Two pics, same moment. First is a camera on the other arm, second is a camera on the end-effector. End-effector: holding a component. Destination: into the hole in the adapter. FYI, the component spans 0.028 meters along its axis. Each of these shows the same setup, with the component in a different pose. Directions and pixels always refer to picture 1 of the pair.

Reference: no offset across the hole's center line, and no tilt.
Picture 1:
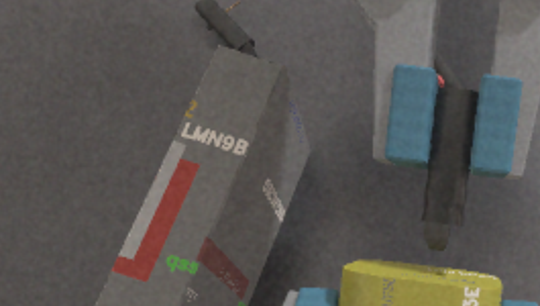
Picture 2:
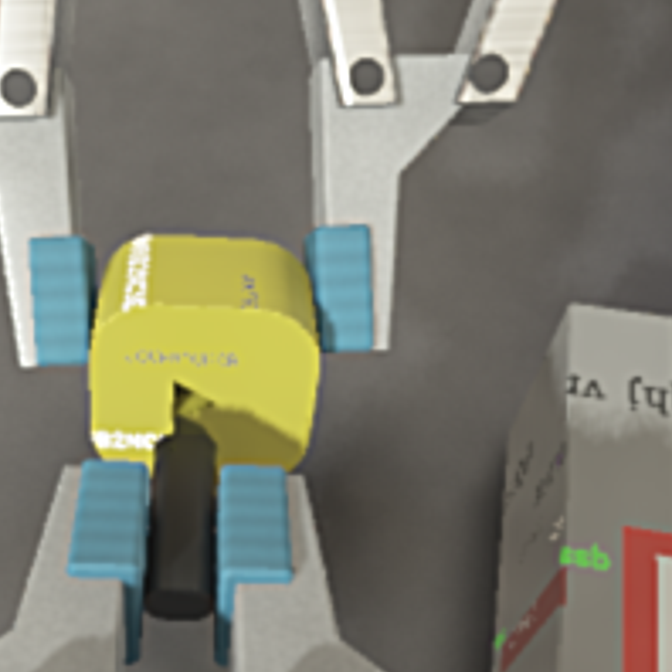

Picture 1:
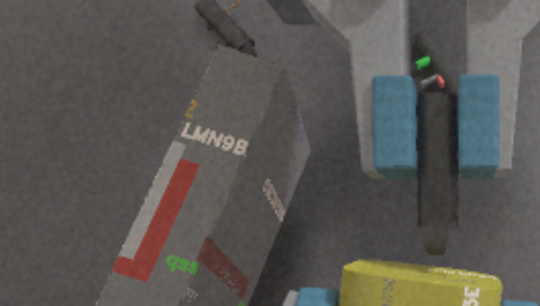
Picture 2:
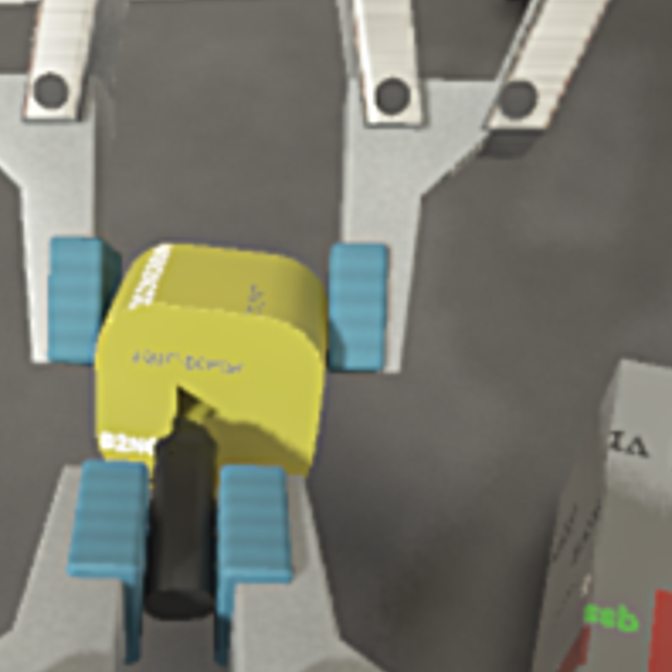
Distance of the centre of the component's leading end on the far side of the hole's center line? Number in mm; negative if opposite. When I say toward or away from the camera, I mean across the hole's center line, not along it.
0.0

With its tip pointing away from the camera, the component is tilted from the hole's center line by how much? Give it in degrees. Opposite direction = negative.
-4
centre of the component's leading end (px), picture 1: (438, 254)
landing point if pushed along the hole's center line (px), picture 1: (436, 273)
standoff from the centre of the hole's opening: 3.5 mm

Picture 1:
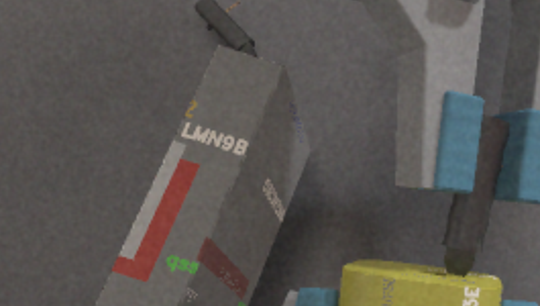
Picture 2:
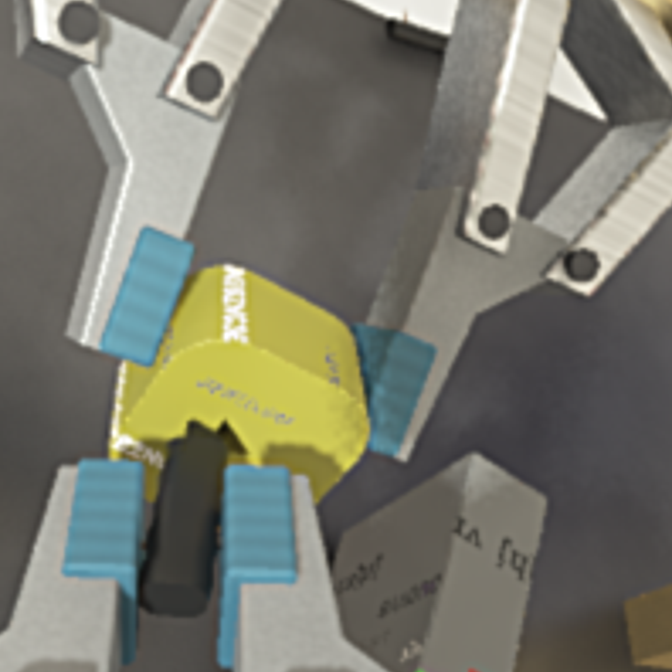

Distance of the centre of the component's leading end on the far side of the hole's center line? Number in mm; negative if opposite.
-0.6

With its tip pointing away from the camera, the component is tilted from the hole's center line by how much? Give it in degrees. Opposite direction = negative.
0
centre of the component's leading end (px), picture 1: (456, 274)
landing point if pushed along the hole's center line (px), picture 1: (455, 276)
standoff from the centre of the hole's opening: 0.3 mm

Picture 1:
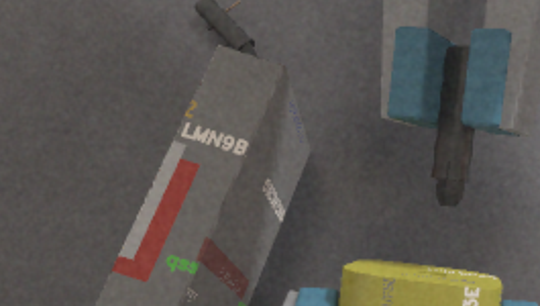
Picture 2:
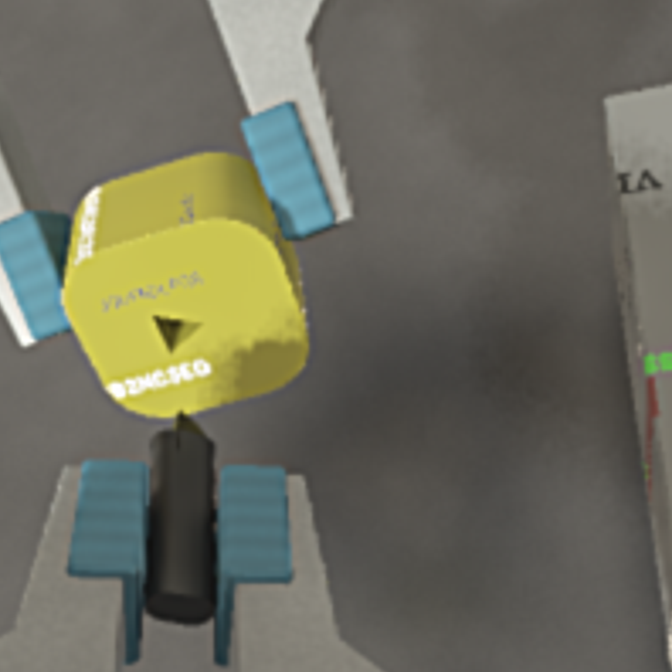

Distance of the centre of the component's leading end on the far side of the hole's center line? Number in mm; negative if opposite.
4.0

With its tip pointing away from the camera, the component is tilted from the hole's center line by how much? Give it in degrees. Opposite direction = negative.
0
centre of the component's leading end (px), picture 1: (446, 206)
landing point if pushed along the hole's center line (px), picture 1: (438, 271)
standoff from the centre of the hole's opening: 12.3 mm

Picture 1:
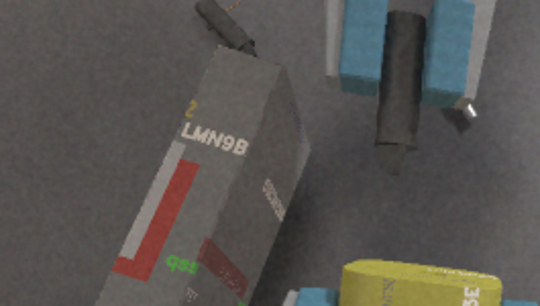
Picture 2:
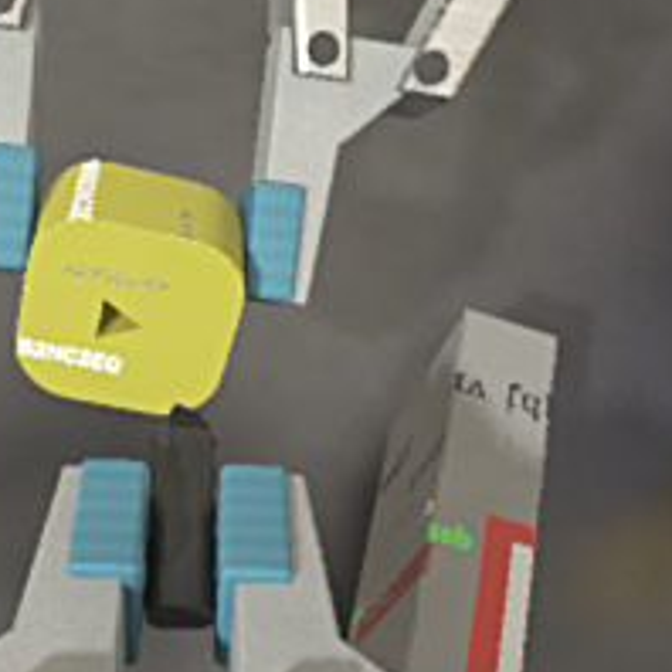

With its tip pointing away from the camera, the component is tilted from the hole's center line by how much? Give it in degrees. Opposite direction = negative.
-9
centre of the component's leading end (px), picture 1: (393, 173)
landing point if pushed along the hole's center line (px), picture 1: (383, 267)
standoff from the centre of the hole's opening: 16.7 mm

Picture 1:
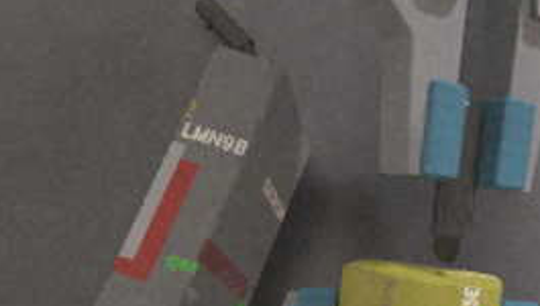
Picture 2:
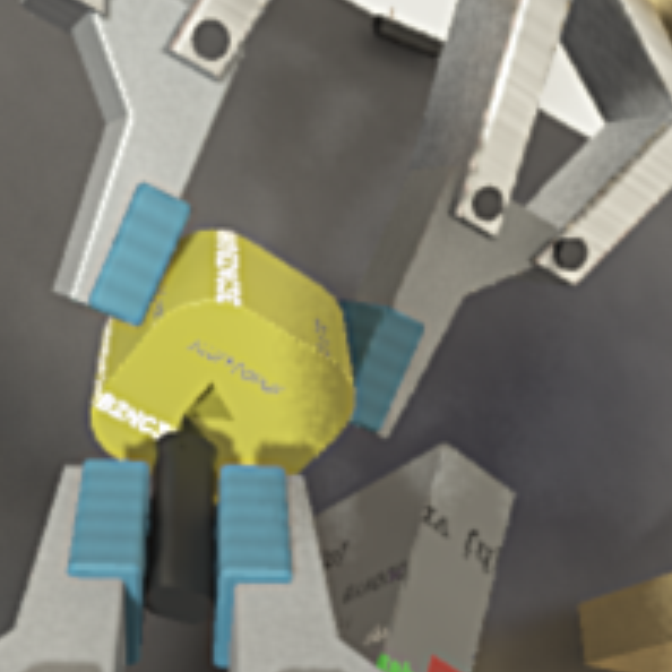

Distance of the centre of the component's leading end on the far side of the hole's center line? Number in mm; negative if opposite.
2.3

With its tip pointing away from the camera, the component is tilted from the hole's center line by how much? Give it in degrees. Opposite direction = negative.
0
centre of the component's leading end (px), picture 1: (447, 261)
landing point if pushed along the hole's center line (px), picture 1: (445, 273)
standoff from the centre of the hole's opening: 2.2 mm
